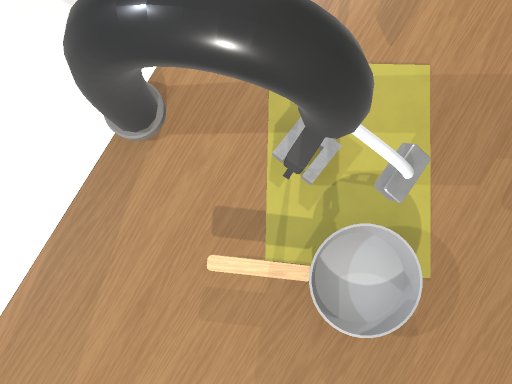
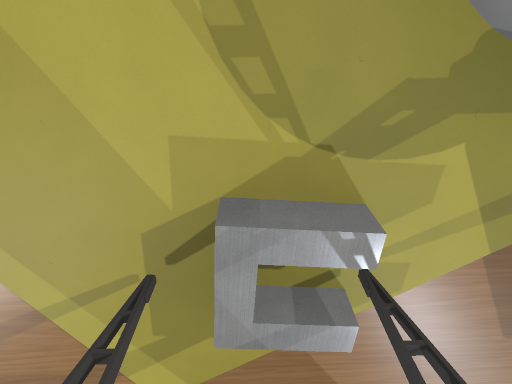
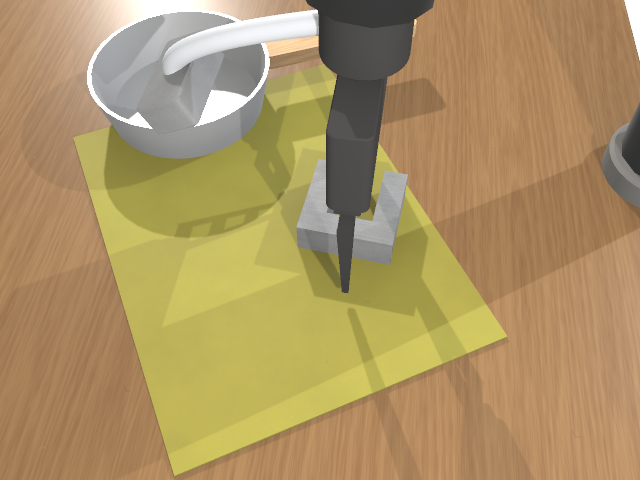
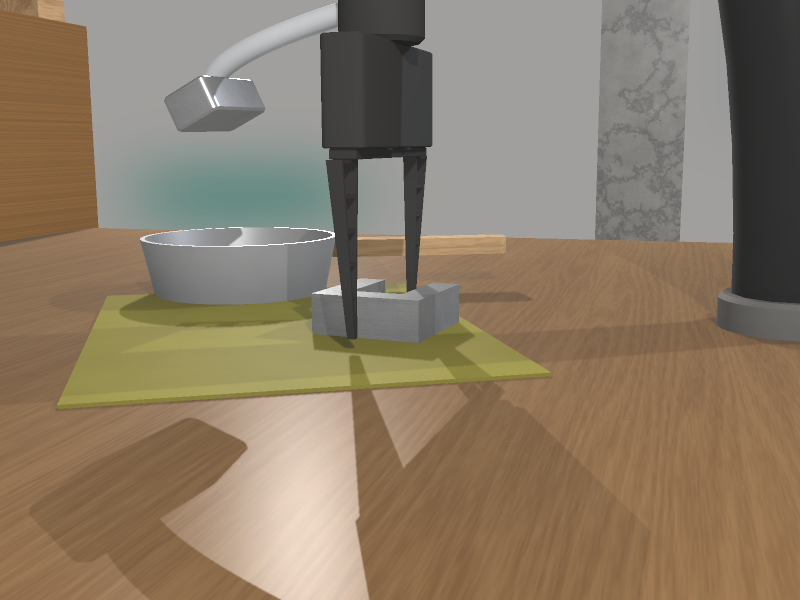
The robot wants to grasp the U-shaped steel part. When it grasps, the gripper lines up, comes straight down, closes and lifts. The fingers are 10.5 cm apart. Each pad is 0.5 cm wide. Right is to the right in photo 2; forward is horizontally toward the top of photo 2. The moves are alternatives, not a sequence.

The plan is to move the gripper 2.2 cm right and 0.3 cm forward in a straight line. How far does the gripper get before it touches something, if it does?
All the way

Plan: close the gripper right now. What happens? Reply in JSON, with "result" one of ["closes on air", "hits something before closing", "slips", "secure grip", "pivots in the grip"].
{"result": "secure grip"}

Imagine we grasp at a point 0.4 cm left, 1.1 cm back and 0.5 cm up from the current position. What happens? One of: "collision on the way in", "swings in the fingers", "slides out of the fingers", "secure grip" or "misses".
secure grip
